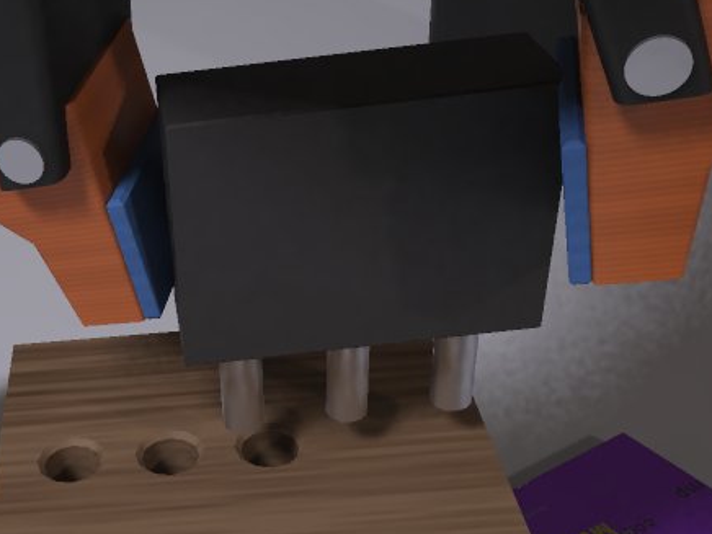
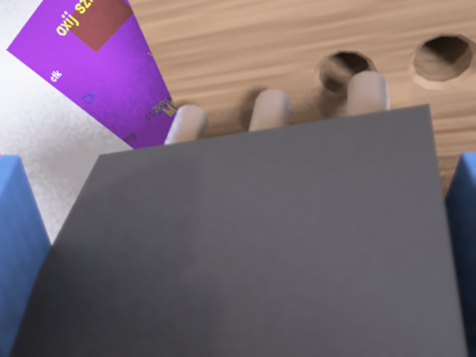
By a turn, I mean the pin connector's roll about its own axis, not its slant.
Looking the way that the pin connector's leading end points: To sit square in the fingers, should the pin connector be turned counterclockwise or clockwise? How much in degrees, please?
Clockwise, 19°
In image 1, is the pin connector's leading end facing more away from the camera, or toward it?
Away
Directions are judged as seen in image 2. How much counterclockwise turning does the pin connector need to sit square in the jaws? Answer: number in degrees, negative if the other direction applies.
-19
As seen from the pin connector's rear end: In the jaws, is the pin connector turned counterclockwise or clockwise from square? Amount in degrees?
Counterclockwise, 19°
